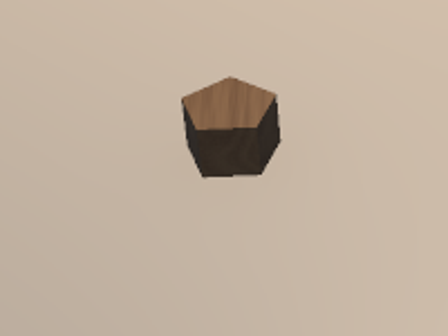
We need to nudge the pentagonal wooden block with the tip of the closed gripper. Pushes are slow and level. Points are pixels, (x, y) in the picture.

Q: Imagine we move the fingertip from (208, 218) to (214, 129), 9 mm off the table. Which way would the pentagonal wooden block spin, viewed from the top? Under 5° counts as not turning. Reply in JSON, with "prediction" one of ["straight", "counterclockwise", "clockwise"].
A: {"prediction": "clockwise"}
